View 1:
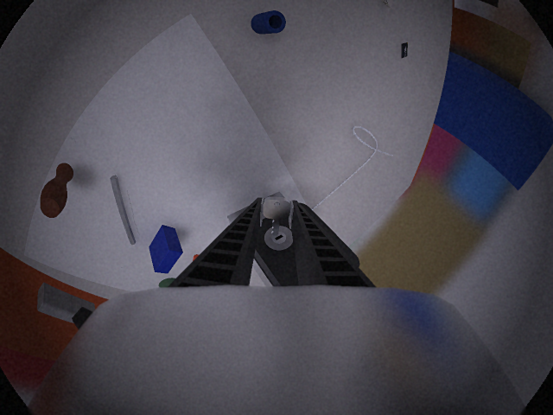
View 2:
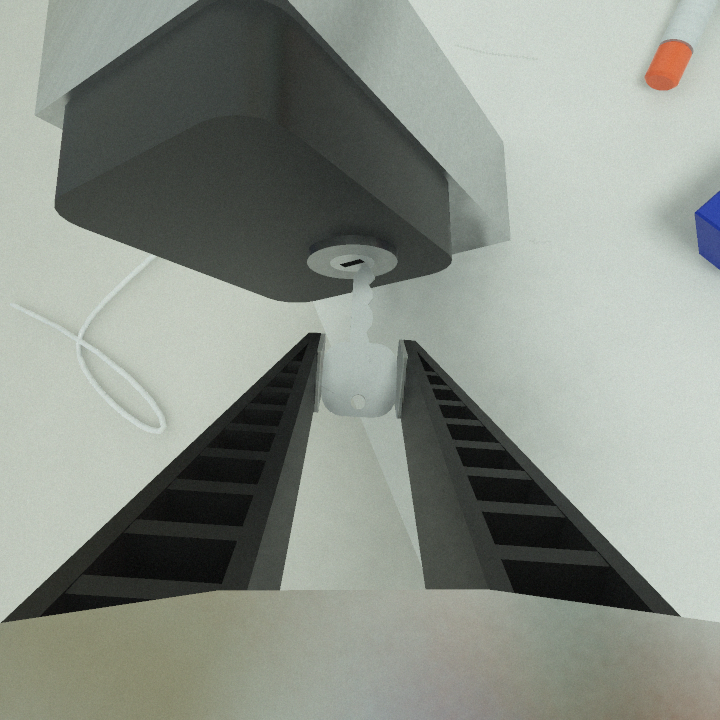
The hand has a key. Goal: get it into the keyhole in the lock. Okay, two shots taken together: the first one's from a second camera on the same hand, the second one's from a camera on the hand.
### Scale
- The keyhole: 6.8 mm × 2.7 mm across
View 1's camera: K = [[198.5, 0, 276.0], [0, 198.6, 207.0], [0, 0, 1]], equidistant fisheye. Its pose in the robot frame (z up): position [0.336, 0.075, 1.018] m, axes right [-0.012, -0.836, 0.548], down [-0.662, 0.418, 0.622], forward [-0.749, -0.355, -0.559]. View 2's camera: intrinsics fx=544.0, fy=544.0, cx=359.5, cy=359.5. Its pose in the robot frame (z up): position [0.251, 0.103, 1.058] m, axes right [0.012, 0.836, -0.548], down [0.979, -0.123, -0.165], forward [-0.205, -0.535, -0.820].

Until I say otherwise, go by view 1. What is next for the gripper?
Tilt the key's tail end 4° left and 4° to the near side, pivoting on its tip. Twist it 36° counterclockwise, as seen from its tail end. Move the key 3.5 mm right and 2.7 mm to the near side. Then guide it straight in.
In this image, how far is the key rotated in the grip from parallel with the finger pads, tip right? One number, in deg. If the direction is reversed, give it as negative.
1
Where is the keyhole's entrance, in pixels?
(278,237)
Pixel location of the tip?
(274,234)
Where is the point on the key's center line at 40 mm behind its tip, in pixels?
(277,199)
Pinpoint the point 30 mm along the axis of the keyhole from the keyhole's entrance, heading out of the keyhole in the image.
(278,214)
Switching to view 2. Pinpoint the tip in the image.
(365,267)
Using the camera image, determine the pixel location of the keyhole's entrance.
(352,263)
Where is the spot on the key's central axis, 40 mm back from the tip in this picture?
(357,411)
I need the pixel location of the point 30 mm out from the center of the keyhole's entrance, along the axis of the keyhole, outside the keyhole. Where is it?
(353,370)
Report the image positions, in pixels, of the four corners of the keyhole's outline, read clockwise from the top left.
(339,264), (359,258), (365,261), (345,267)
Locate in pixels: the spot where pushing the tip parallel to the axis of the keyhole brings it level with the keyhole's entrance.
(365,266)
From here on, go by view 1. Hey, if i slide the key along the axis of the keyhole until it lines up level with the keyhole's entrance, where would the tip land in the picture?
(274,234)
